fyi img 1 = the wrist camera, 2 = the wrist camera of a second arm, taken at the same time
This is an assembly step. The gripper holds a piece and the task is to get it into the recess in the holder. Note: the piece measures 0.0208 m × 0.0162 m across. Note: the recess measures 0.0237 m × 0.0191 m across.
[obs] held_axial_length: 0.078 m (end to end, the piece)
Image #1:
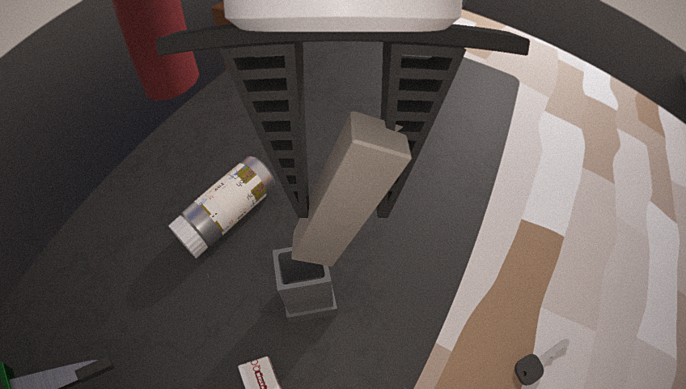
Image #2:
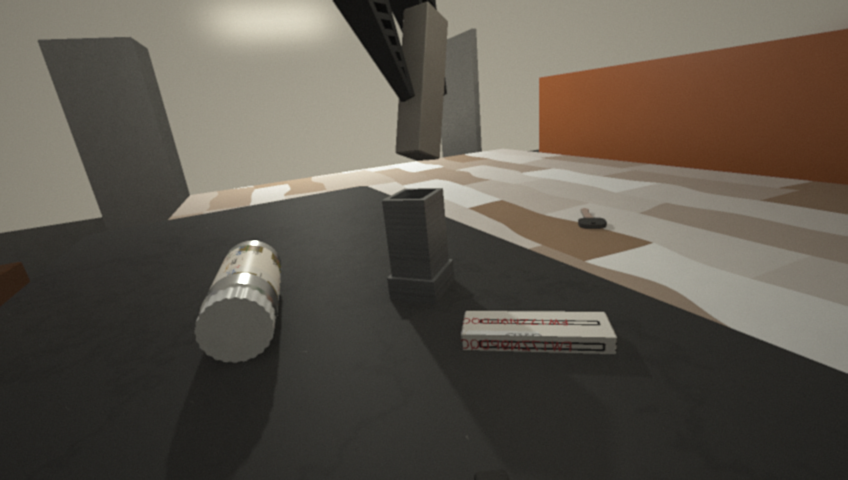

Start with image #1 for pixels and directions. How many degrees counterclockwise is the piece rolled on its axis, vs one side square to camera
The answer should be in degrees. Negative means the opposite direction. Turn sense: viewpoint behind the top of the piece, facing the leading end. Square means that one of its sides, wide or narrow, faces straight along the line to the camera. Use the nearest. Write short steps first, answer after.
Across its leading end, its midline runs from (293, 245) to (330, 252)
Square to the camera, that would run from (295, 239) to (329, 259)
So it's rolled about 24° counterclockwise
=> 24
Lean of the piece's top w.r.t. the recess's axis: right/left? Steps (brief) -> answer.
Leading end at (312, 249)
50 mm back along its center line: (350, 186)
If it were straight, that would be at (302, 187)
The difference has a component of 47.5 px right
At about 2.66 px/mm, that's 47.5 / 2.66 = 17.9 mm
Its top leans asin(17.9 / 50) = 21° that way, so its leading end points left
=> right
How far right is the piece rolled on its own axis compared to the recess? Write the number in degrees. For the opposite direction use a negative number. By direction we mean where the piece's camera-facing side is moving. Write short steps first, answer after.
Across its leading end, its midline runs from (293, 245) to (330, 252)
Matched to the recess, that would run from (293, 249) to (330, 249)
So it's rolled about 12° left
=> -12
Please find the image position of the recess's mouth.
(300, 265)
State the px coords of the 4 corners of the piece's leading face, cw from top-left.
(294, 233), (331, 240), (330, 265), (292, 258)
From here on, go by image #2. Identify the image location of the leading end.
(417, 156)
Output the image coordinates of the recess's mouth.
(413, 193)
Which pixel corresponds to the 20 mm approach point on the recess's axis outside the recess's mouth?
(409, 157)
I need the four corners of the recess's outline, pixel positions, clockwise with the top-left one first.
(388, 199), (406, 189), (437, 188), (421, 199)
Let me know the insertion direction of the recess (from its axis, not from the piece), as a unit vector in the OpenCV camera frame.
[0.09, 0.94, 0.32]
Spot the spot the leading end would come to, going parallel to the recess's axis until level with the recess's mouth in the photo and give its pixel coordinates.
(421, 190)
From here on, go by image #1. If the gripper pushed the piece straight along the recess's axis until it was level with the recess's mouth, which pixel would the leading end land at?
(315, 265)
